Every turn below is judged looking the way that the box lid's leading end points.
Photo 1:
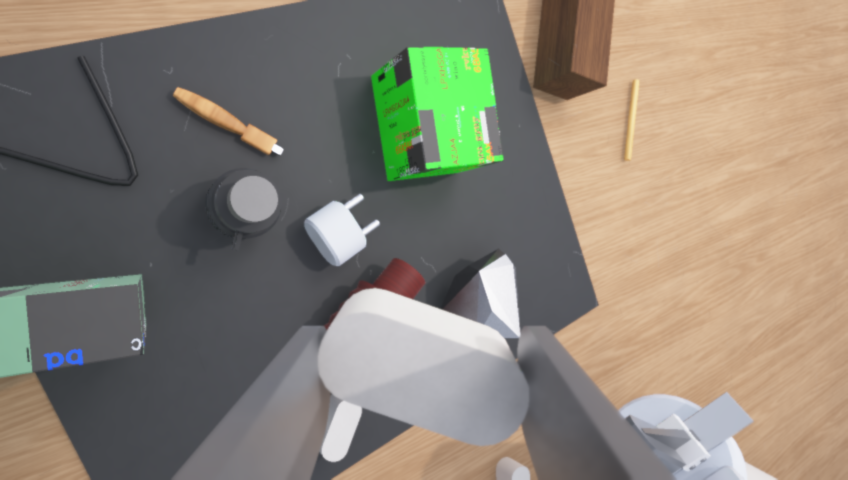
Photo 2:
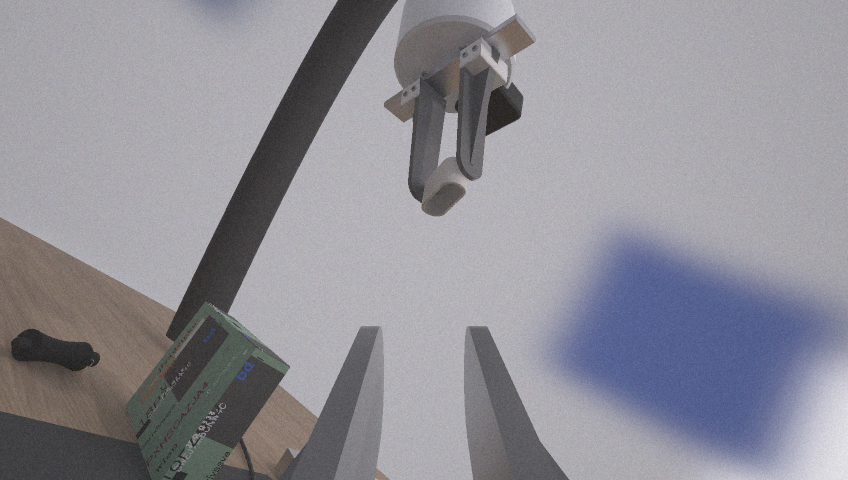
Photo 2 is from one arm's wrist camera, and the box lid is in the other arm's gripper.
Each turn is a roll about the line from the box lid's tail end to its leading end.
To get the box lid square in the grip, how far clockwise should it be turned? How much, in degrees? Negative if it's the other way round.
-19.9
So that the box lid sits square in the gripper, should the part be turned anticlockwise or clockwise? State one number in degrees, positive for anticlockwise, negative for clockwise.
19.9
